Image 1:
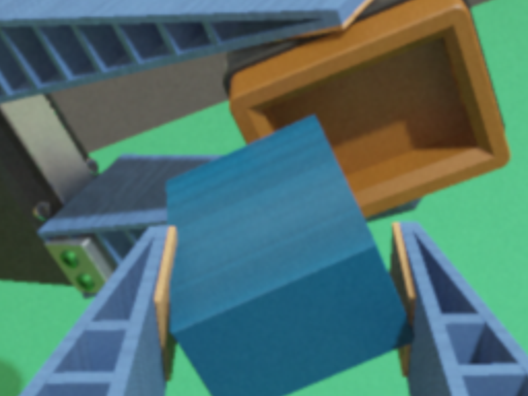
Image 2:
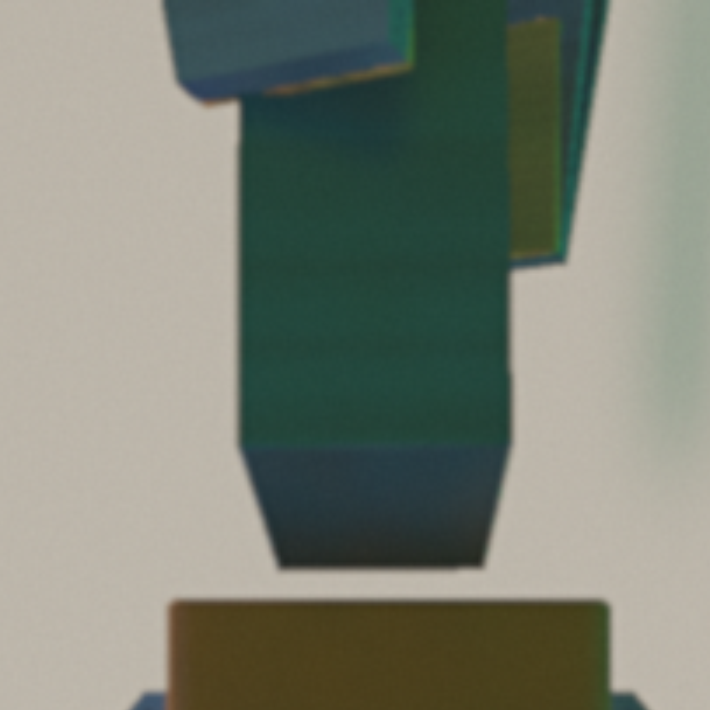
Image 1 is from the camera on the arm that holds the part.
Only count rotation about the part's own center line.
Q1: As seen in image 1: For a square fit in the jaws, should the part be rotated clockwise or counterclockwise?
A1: Clockwise
